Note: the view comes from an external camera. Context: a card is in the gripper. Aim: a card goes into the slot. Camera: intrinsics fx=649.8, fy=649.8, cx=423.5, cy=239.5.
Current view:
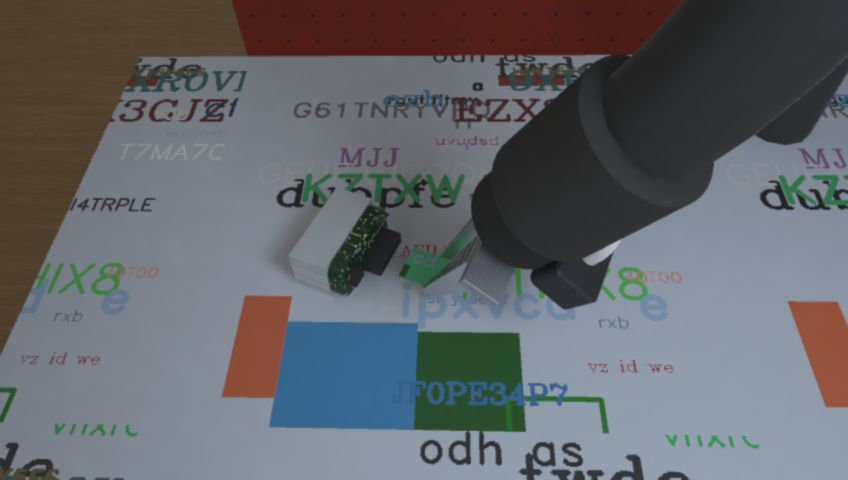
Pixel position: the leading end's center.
(406, 261)
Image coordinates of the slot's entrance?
(391, 254)
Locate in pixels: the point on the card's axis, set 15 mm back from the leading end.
(427, 269)
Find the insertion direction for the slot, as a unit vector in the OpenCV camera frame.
[-0.91, -0.31, 0.27]
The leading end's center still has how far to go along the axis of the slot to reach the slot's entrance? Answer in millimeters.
10 mm
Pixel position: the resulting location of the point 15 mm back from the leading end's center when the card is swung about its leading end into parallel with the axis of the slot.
(427, 269)
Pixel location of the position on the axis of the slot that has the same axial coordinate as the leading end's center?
(404, 259)
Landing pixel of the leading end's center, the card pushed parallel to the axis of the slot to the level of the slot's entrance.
(393, 256)
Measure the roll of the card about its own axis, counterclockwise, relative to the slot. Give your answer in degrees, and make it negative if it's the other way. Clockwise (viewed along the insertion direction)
2
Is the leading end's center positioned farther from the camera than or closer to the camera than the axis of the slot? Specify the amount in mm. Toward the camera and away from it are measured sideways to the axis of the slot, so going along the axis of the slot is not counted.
6 mm farther
